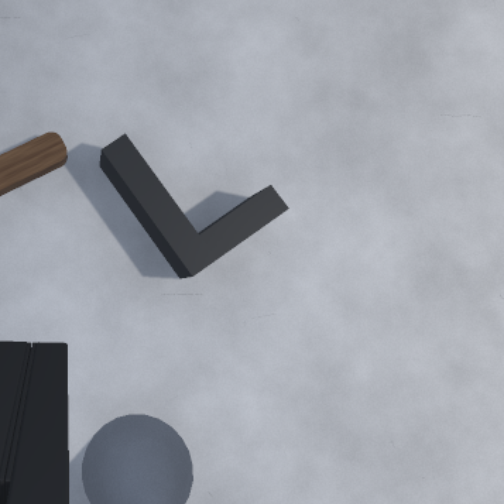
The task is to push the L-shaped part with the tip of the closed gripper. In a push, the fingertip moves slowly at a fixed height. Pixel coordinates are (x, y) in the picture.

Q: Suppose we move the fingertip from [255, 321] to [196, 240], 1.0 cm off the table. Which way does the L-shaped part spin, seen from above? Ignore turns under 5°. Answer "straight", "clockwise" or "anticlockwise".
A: straight

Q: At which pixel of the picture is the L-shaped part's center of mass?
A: [182, 215]

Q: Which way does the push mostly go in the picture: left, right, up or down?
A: up
